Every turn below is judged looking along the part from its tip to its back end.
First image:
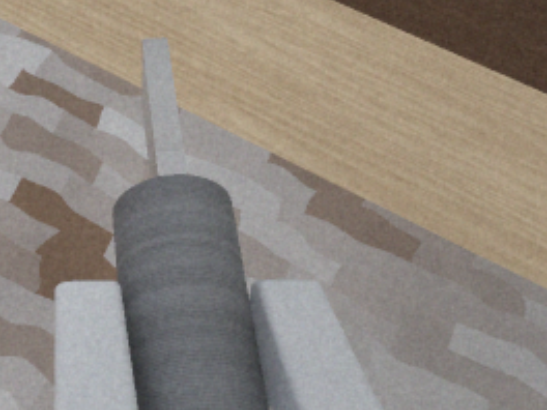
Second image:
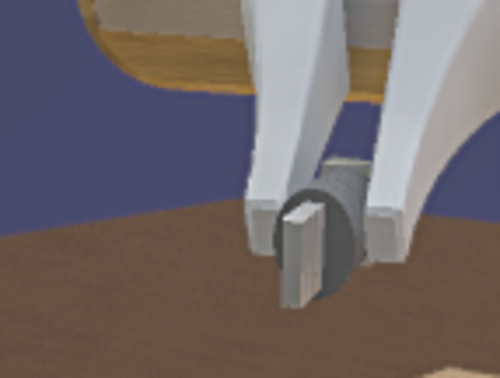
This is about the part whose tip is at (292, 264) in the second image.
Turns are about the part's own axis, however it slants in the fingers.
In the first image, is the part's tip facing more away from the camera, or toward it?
away

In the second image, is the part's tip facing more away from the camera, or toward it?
toward
